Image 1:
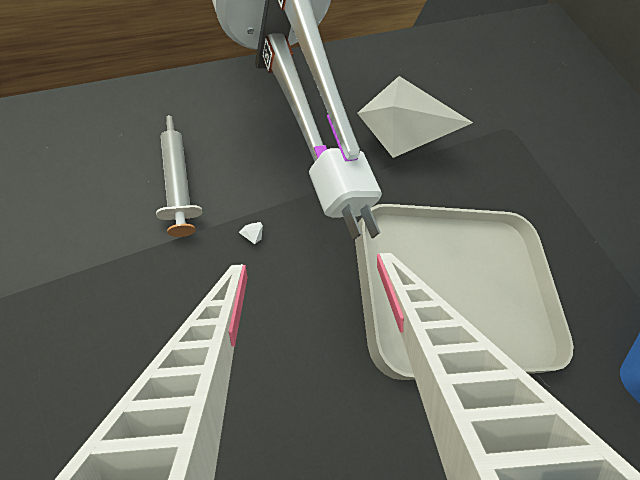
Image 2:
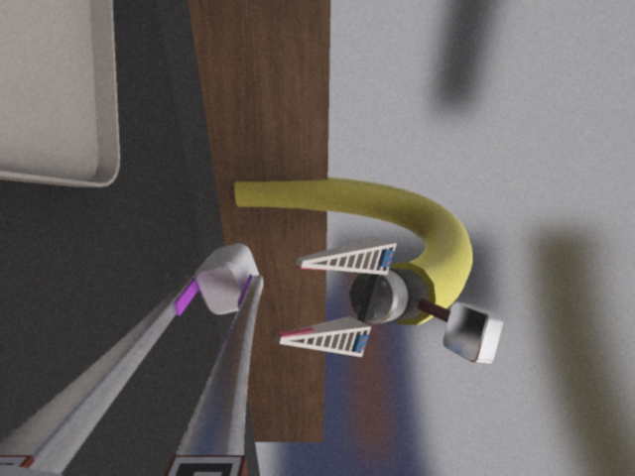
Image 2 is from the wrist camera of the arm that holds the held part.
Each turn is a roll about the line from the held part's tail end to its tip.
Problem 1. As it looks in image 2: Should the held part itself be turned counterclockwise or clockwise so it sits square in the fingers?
clockwise
